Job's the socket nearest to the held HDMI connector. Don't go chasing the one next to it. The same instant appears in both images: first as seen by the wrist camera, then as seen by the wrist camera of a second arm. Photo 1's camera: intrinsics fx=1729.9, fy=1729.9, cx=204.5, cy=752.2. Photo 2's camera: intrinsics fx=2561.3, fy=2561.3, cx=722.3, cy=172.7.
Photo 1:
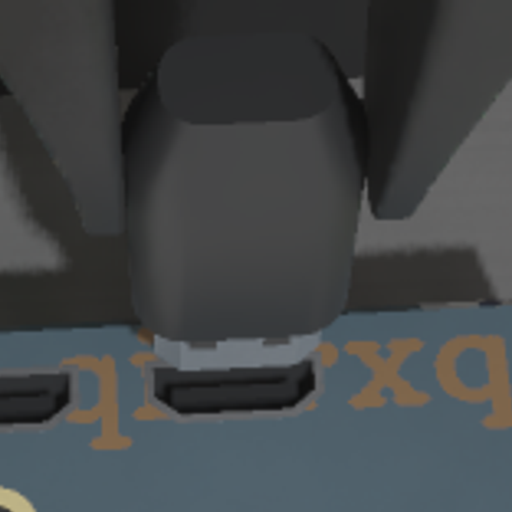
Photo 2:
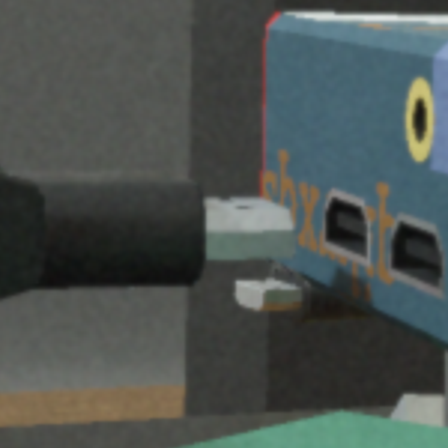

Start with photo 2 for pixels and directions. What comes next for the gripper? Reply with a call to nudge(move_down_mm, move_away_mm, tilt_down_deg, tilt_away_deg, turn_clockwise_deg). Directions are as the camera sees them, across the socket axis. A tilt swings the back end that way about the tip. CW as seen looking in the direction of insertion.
nudge(0.0, 0.0, 0, 0, 0)
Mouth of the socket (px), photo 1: [234, 387]
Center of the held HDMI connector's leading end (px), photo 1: [236, 346]
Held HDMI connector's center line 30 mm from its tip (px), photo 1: [246, 117]
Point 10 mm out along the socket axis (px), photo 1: [237, 328]
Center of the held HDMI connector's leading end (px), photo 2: [276, 226]
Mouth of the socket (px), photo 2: [346, 225]
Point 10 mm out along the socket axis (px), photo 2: [248, 226]
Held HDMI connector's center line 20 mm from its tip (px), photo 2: [71, 229]
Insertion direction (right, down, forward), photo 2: [0.90, 0.00, 0.43]
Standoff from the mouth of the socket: 0.0071 m
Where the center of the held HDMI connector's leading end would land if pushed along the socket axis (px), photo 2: [346, 225]
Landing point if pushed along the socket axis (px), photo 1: [234, 387]

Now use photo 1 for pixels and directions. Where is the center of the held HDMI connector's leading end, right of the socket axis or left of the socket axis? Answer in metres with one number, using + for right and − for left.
0.0000

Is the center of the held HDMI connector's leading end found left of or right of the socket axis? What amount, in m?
0.0000 m
